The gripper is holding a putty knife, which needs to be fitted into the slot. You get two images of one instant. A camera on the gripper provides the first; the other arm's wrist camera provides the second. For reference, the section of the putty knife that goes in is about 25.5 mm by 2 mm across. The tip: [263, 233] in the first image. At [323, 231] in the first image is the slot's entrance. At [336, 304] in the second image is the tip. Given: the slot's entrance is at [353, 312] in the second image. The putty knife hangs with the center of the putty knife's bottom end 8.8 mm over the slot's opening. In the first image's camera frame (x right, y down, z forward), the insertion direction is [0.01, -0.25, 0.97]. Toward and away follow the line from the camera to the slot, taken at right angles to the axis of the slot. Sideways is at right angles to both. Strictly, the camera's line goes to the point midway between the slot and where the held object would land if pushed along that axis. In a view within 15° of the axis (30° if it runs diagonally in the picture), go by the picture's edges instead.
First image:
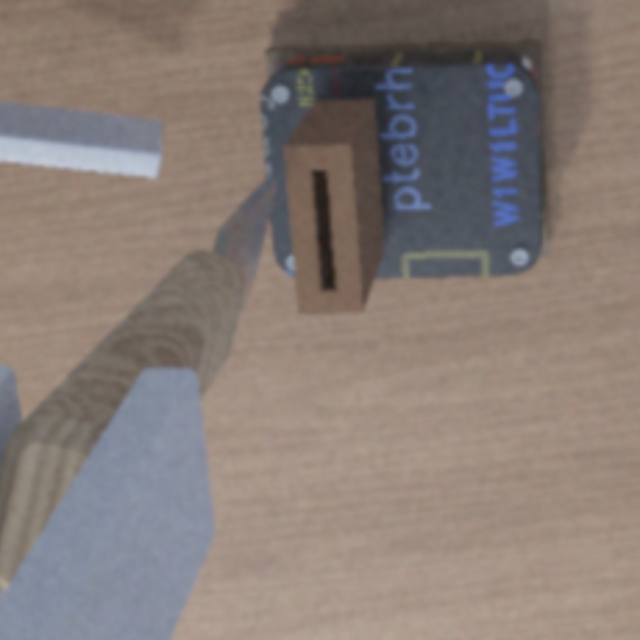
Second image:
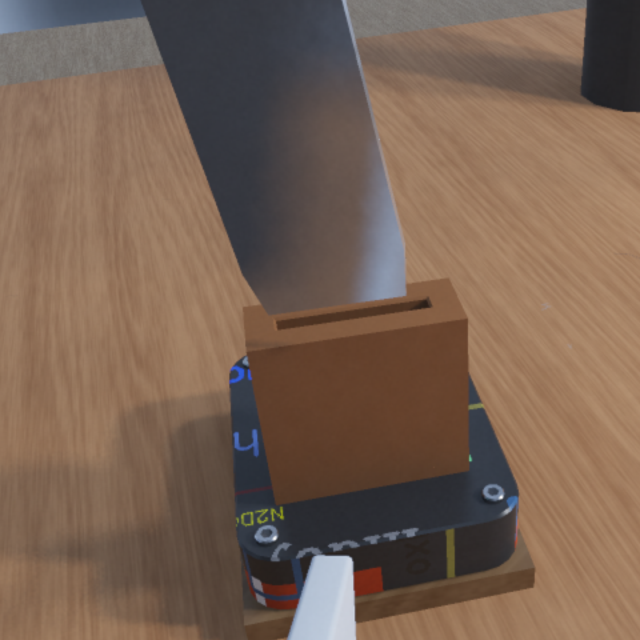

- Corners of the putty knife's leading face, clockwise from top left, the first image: [273, 178], [278, 180], [253, 286], [248, 285]
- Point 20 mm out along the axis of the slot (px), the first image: [305, 269]
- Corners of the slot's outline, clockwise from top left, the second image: [275, 319], [426, 297], [430, 306], [276, 328]
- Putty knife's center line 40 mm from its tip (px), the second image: [257, 46]
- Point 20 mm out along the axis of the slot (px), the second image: [342, 207]
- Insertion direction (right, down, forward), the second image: [0.03, 0.81, 0.58]
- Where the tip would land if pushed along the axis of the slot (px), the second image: [341, 349]
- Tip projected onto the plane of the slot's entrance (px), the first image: [273, 217]
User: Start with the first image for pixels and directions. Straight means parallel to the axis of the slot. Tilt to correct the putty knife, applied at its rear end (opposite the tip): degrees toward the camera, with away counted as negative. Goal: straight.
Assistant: -10°
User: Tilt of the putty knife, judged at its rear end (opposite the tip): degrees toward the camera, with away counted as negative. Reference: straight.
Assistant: 10°
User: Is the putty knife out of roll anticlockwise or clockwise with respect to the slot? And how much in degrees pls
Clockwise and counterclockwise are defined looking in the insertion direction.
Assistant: Clockwise, 16°
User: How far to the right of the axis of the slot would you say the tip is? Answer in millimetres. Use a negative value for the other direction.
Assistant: -11
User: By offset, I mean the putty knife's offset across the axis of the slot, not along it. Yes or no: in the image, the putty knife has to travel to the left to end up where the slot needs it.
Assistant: No
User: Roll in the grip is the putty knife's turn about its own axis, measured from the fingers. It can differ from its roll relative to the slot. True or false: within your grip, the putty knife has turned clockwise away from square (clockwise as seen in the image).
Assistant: True
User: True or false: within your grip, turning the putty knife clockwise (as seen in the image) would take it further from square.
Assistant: True
